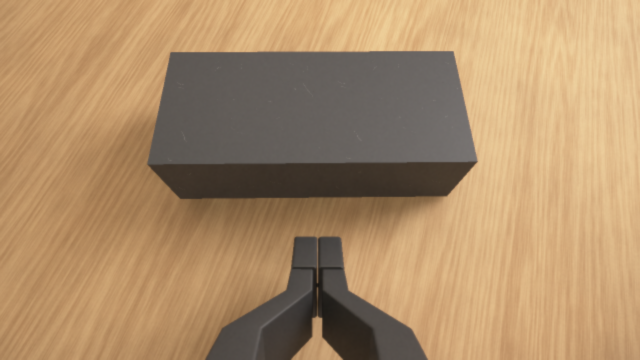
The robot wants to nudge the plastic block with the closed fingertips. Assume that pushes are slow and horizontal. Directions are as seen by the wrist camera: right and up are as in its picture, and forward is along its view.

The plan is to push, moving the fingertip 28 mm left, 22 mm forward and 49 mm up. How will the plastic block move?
It slides, and turns clockwise by about 20° (seen from above).

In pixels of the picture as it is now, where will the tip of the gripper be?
[260, 148]

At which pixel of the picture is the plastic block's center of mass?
[313, 126]
